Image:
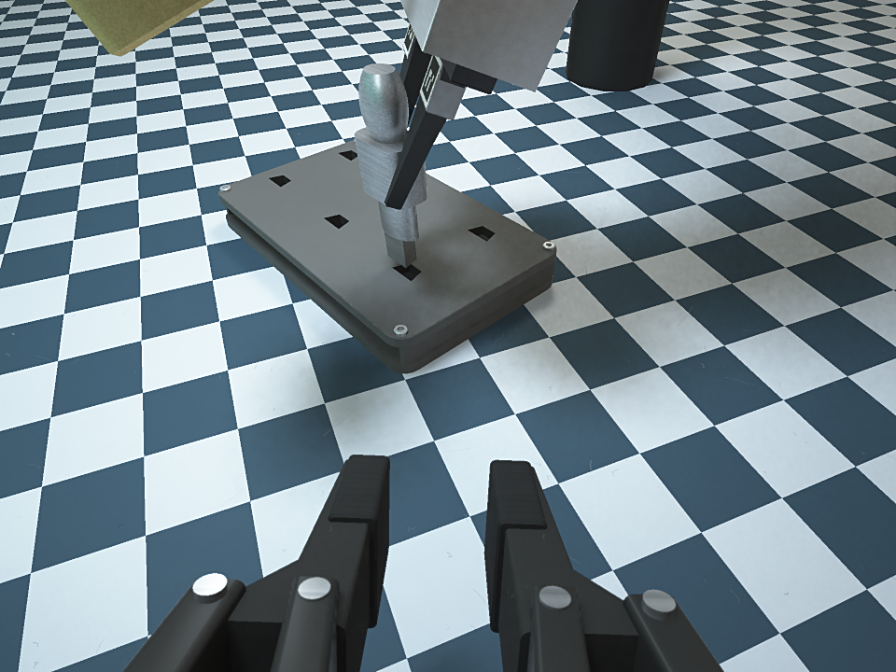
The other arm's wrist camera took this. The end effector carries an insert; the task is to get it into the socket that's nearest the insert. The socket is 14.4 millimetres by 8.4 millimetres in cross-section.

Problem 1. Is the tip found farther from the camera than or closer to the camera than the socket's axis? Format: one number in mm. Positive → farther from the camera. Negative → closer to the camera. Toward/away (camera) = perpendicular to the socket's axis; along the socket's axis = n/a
3.6
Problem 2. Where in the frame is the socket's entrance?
[408, 270]
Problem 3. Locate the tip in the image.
[403, 258]
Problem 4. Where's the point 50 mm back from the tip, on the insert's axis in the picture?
[390, 157]
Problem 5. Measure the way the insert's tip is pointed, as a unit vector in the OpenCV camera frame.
[0.06, 0.74, 0.67]
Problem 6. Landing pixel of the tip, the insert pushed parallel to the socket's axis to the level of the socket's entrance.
[404, 266]
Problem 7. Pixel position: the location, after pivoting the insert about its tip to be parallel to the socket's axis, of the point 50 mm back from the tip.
[396, 158]
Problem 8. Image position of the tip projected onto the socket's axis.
[407, 263]
